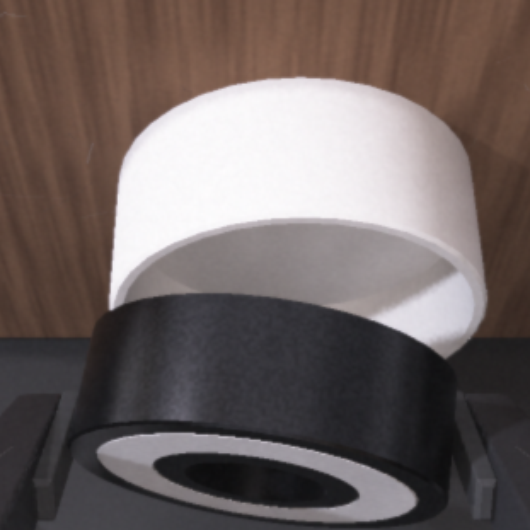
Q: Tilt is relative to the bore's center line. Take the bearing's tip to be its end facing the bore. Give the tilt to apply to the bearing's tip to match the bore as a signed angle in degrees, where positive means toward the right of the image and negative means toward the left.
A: -8.6°

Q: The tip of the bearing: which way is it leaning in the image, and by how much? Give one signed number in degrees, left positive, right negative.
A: -8.6°

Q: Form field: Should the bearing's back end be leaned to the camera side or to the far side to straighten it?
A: The back end should be leaned 7.0° to the camera side.

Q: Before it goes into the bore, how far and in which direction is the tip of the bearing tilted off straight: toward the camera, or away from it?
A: 7.0° toward the camera

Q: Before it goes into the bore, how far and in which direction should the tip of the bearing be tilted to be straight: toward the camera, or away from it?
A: 7.0° away from the camera

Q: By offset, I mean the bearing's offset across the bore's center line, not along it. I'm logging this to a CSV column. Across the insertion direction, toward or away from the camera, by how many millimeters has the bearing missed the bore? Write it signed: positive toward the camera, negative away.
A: 4

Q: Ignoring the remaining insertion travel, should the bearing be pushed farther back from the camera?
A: Yes.

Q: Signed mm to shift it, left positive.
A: -3 mm

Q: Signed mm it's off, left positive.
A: 3 mm

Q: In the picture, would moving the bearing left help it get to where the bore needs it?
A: No
